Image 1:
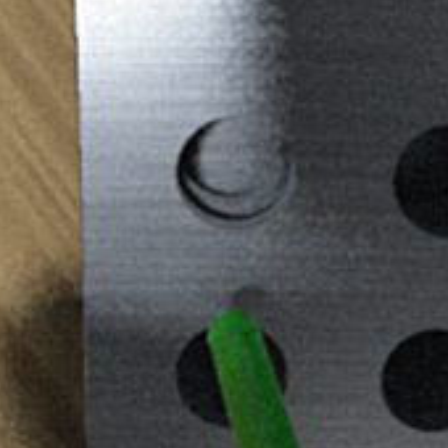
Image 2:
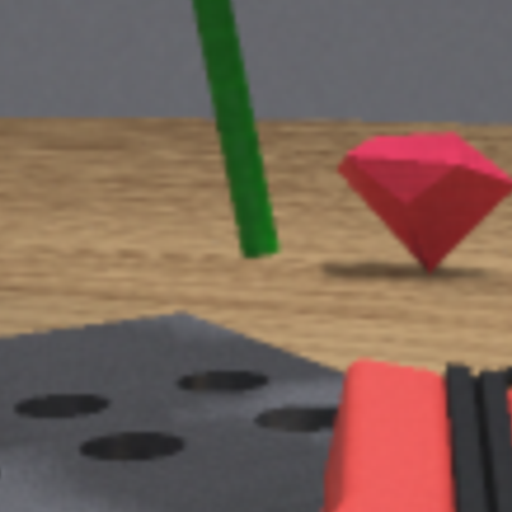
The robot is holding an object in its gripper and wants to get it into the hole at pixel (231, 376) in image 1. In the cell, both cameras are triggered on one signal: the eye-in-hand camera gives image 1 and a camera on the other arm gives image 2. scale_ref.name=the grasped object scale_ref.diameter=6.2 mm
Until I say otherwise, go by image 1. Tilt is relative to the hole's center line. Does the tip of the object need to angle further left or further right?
Further right
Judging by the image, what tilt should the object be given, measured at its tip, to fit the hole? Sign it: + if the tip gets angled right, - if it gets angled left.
5°
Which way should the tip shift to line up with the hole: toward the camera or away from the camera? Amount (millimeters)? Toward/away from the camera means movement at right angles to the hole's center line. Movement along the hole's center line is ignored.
14.1 mm away
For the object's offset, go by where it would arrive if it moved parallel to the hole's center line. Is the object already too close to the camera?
Yes
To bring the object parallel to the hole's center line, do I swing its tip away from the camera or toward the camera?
Away
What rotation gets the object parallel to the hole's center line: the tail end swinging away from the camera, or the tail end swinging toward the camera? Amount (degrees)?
9 deg toward
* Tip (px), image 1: (233, 332)
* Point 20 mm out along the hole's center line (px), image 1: (237, 429)
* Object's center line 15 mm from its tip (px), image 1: (251, 392)
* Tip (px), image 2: (261, 255)
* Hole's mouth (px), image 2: (222, 381)
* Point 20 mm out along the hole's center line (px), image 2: (218, 265)
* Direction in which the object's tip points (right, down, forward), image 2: [0.19, 0.96, 0.18]
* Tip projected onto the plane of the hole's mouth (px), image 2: (265, 397)
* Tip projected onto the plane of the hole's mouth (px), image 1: (227, 280)
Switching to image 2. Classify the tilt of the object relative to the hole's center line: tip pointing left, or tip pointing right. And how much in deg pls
9 deg right
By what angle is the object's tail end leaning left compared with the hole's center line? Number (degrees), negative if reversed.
9
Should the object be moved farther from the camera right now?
Yes
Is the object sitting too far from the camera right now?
No
